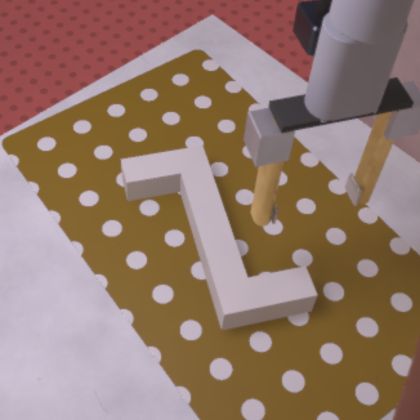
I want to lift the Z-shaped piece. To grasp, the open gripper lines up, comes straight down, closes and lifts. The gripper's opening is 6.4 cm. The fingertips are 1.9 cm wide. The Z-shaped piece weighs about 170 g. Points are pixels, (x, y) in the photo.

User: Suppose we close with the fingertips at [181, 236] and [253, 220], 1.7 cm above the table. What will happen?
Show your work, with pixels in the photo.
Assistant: Way in: clear.
The fingers overlap it by 1.0 cm from their tips.
Width at the pads: 2.6 cm
Once gripped, the pads press on it head-on.
Weight: about 170 g
Center of mass: [211, 231], 0.1 cm horizontally from the middle of where it's gripped
The pads can hold that.
Answer: It's held firmly, and lifts cleanly.
